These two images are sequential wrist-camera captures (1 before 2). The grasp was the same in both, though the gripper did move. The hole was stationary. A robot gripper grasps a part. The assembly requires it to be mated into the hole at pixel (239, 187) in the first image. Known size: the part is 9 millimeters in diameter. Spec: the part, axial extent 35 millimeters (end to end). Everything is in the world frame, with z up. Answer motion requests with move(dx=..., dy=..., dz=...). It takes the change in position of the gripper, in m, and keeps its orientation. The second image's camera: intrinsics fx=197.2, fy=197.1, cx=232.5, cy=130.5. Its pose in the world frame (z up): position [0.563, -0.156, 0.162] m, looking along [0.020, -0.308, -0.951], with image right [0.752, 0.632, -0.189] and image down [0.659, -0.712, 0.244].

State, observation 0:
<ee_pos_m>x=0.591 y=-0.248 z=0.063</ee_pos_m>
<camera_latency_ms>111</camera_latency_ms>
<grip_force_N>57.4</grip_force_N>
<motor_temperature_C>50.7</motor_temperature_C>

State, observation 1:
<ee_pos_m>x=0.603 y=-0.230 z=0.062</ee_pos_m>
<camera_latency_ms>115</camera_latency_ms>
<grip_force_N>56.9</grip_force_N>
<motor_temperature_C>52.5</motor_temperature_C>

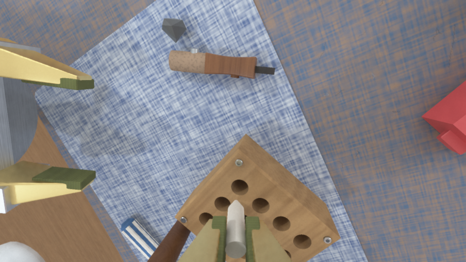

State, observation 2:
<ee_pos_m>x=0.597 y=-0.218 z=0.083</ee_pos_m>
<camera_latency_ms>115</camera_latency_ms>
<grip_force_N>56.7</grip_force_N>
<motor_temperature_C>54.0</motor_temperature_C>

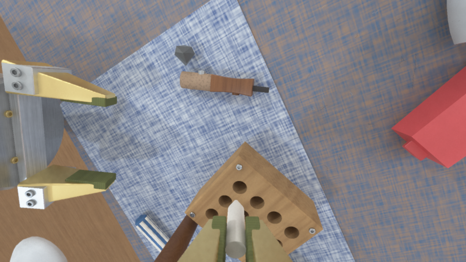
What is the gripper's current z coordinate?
0.083 m
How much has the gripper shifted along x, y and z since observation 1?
x=-0.006 y=0.012 z=0.021
